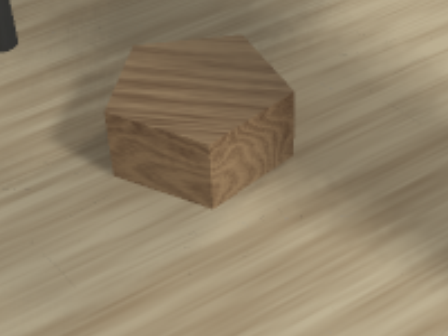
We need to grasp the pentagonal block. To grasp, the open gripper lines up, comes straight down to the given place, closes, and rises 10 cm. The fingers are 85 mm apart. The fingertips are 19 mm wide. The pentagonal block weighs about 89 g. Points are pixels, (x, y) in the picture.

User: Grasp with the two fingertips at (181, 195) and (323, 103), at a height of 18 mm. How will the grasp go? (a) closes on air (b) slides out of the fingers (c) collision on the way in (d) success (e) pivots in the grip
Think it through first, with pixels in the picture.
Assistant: Way in: clear.
The fingers overlap it by 17 mm from their tips.
Width at the pads: 47 mm
Once gripped, the pads press on it about 25° from head-on.
Weight: about 89 g
Center of mass: (199, 116), 32 mm horizontally from the middle of where it's gripped
The pads can hold that.
Answer: d
